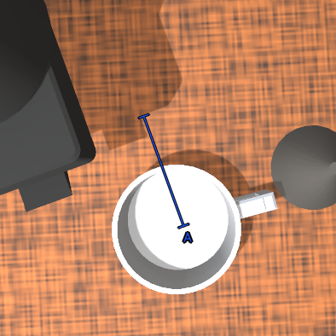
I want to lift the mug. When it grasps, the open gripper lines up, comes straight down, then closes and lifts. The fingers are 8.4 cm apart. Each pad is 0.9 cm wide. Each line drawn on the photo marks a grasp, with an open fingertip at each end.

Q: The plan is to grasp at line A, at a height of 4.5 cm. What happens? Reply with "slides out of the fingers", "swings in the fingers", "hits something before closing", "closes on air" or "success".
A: success
